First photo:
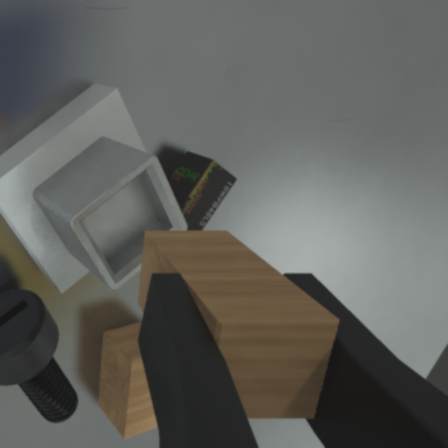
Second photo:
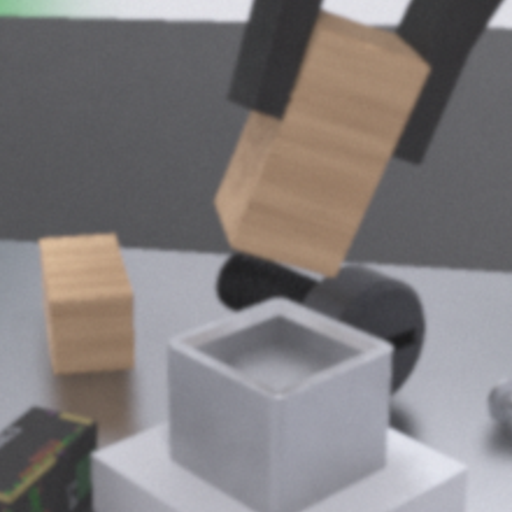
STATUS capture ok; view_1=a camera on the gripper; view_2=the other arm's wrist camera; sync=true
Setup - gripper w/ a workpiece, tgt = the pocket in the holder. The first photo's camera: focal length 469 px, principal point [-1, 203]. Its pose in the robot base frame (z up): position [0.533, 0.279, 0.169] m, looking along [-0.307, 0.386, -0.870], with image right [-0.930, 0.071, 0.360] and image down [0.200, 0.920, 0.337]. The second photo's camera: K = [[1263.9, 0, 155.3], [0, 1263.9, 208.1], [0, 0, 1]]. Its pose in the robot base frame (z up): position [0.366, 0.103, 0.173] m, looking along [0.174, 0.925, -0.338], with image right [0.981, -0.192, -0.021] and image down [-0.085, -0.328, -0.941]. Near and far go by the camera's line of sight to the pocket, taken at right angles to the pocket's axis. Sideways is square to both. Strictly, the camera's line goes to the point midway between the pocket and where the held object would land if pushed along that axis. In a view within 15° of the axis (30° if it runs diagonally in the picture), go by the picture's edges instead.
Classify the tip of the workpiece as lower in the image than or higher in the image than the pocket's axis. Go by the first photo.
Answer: Lower

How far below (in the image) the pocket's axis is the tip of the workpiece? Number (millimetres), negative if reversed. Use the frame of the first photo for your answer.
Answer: 2.9

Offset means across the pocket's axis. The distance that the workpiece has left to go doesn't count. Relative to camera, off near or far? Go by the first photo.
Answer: Far

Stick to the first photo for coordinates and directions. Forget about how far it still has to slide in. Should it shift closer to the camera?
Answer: Yes

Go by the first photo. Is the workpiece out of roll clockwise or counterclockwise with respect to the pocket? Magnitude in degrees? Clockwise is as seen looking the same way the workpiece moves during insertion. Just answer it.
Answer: Clockwise, 33 deg

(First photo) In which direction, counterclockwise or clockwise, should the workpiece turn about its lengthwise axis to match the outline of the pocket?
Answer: Counterclockwise

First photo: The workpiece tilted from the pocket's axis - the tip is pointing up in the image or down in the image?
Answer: Up

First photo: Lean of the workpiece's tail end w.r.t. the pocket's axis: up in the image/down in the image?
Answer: Down

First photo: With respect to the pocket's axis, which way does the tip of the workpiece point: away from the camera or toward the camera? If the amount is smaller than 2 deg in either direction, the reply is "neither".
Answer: Away
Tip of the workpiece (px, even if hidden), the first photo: [180, 266]
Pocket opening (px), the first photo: [133, 226]
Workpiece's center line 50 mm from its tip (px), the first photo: [267, 371]
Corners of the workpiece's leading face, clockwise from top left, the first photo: [146, 232], [222, 232], [212, 299], [139, 299]
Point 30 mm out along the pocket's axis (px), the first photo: [195, 264]
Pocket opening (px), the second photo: [278, 343]
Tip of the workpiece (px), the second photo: [271, 241]
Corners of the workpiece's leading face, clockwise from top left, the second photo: [216, 207], [307, 234], [329, 277], [232, 248]
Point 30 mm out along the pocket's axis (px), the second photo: [280, 219]
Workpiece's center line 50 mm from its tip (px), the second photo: [360, 34]
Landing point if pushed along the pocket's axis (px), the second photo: [270, 335]
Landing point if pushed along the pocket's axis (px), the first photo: [134, 236]

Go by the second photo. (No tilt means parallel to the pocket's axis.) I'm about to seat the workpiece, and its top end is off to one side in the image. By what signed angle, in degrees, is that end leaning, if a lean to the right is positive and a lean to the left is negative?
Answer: 21°

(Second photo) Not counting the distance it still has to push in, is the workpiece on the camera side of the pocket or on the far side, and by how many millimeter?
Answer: On the far side, 3.9 mm.

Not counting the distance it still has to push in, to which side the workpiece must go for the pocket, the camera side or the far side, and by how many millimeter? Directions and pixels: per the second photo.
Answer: To the camera side, 3.9 mm.
